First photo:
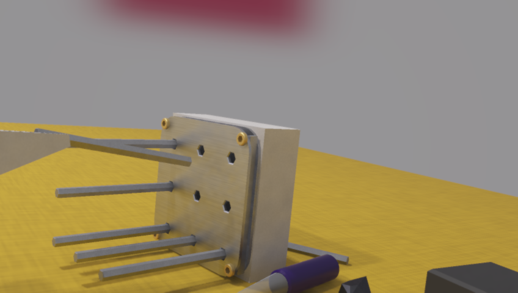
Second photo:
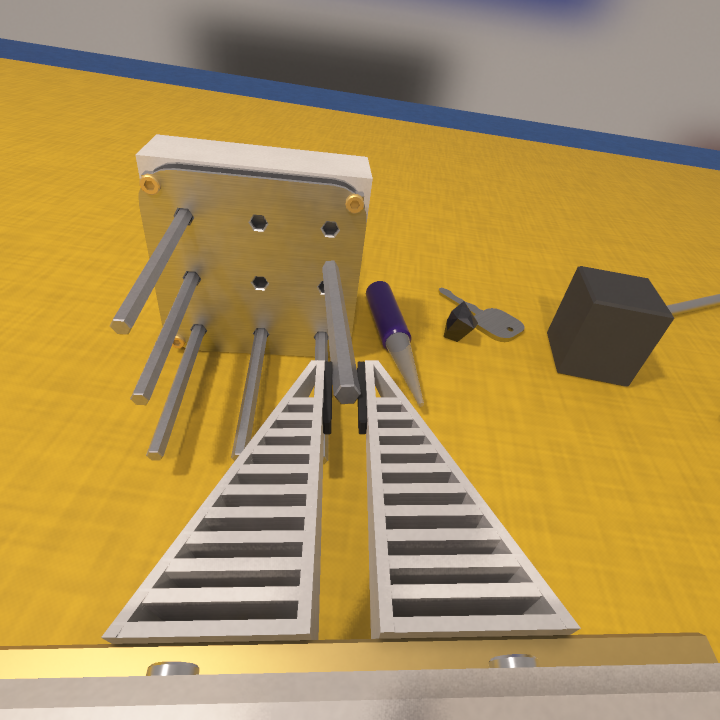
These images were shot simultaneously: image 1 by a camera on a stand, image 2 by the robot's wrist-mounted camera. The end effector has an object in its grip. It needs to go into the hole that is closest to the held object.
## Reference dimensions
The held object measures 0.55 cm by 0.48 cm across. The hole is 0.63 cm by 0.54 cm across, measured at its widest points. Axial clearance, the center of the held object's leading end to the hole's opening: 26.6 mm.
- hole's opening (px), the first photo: (231, 158)
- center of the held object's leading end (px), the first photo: (188, 161)
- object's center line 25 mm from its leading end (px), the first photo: (145, 154)
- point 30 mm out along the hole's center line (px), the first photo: (183, 158)
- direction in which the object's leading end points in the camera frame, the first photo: [0.69, 0.16, 0.71]
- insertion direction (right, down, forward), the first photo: [0.73, 0.00, 0.68]
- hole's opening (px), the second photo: (330, 229)
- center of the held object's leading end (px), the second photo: (330, 267)
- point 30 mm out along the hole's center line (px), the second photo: (331, 268)
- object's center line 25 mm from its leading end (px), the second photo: (334, 296)
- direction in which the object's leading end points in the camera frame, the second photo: [-0.10, -0.51, 0.85]
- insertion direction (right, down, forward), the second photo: [-0.06, -0.64, 0.76]
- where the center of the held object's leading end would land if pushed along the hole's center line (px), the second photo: (329, 233)
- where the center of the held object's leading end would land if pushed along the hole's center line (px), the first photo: (230, 161)

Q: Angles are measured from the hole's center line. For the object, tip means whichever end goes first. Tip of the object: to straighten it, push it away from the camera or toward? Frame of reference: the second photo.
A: Toward

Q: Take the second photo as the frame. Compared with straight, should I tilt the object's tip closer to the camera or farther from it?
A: Closer to the camera.

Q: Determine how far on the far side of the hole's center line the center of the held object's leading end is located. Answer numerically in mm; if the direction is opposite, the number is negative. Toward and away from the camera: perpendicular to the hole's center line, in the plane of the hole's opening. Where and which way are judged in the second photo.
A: +2

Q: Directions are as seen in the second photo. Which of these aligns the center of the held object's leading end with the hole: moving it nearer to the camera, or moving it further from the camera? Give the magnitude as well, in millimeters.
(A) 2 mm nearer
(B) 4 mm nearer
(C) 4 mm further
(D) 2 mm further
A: A

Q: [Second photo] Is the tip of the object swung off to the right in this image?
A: No.

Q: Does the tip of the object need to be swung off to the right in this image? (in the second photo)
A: Yes.

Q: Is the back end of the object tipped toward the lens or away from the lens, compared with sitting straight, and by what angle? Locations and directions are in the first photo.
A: Toward the lens, 3°

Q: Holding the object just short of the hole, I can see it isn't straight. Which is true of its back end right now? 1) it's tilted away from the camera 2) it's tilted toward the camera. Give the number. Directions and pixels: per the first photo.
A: 2

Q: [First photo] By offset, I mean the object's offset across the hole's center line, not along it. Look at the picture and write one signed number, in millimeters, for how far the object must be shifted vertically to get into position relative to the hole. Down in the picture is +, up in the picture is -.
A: -2 mm
